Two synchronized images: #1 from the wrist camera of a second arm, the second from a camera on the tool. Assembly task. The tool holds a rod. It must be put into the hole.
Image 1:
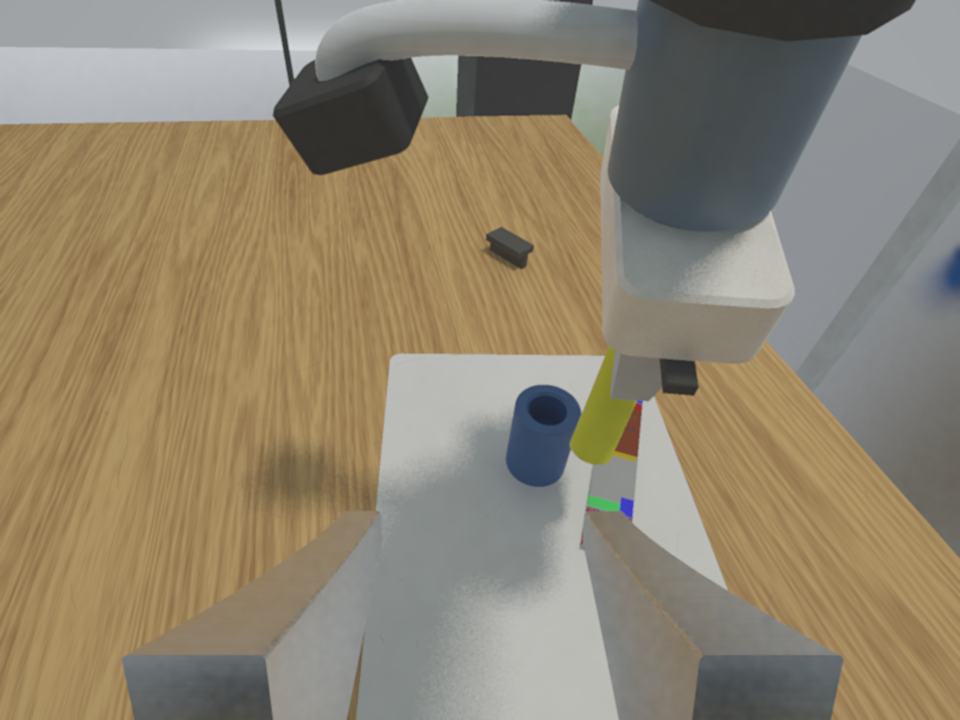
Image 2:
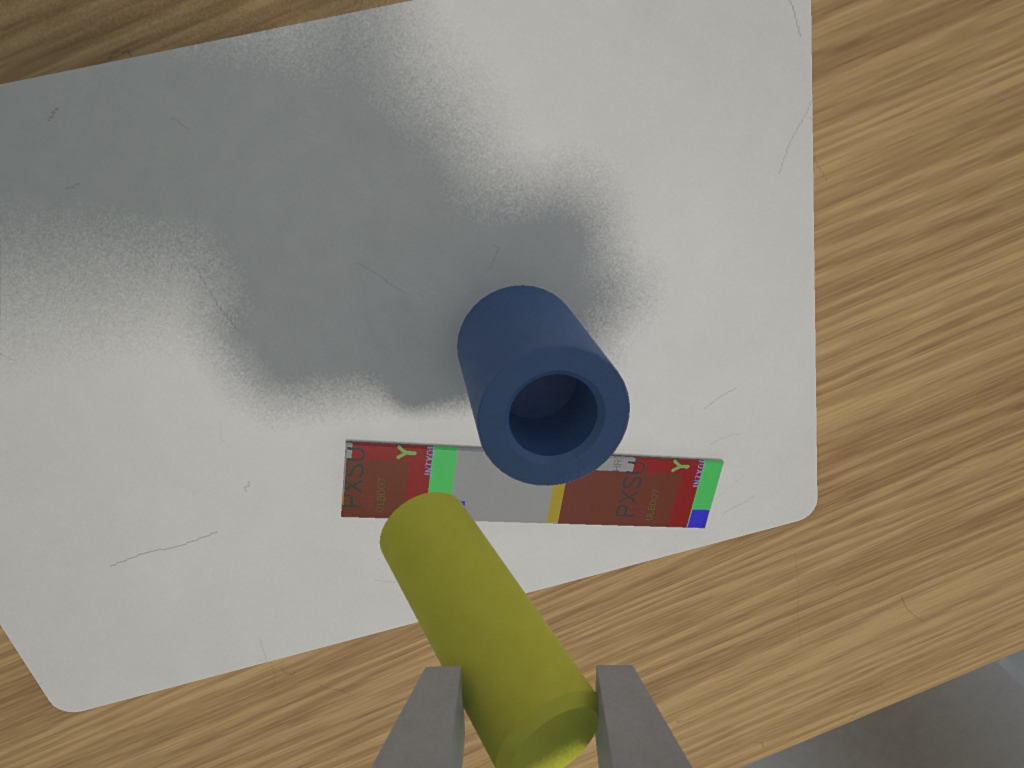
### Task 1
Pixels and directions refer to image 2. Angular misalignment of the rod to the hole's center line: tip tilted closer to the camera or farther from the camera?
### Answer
closer
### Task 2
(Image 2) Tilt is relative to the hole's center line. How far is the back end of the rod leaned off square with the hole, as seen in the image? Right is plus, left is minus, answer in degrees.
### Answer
16.9°
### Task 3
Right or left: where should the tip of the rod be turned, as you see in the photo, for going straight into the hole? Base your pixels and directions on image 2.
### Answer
right
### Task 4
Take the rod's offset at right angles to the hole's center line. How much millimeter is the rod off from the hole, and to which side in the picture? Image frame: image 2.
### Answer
39.7 mm to the left
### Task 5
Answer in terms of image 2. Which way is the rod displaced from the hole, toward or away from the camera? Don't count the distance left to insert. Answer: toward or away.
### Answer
away
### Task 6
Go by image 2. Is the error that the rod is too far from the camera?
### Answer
Yes
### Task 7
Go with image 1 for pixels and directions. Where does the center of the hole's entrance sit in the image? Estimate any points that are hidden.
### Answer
(548,408)
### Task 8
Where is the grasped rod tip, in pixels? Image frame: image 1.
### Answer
(588,453)
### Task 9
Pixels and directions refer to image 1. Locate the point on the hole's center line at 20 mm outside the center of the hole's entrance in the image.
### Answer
(553,385)
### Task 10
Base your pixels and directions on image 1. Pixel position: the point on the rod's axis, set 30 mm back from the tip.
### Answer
(608,407)
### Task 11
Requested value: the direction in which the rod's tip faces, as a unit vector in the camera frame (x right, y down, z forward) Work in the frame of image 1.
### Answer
[-0.25, 0.87, 0.43]
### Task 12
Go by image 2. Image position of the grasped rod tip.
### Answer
(420,524)
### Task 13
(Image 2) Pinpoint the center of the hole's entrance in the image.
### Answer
(555,418)
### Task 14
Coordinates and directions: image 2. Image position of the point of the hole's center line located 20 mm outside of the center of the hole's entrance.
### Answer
(573,456)
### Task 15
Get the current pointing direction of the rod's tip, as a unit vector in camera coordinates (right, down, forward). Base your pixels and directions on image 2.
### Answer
[-0.47, -0.48, 0.74]
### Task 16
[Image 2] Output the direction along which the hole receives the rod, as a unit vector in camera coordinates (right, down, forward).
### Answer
[-0.16, -0.39, 0.91]
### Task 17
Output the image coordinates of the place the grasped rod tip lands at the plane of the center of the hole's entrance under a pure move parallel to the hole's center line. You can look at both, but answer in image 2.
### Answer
(418,504)
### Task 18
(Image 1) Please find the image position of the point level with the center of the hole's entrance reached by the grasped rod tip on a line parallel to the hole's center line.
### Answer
(585,463)
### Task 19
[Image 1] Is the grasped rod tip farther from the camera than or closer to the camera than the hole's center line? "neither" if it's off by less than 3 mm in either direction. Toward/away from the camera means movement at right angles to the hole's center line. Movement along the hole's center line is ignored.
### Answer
closer
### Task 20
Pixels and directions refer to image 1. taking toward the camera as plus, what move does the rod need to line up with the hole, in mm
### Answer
-30.7 mm
